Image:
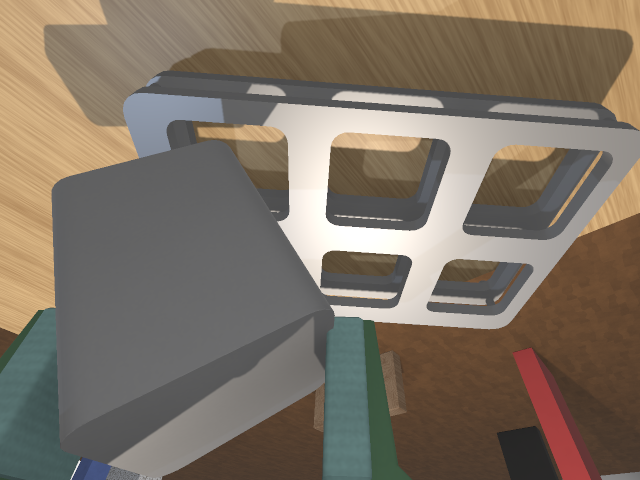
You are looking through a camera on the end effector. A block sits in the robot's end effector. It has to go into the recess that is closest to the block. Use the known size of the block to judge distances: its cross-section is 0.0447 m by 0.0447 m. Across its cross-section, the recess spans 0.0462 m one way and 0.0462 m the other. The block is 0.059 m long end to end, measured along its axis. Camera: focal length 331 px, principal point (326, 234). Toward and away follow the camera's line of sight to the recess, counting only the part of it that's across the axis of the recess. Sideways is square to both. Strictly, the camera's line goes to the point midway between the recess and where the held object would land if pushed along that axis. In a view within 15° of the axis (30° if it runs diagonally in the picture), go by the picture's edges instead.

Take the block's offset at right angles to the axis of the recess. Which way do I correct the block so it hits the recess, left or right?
right

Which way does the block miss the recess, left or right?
left

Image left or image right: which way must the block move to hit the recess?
Image right

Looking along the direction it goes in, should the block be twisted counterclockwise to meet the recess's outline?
No.

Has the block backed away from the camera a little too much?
No

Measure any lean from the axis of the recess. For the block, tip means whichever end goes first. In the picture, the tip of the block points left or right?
left
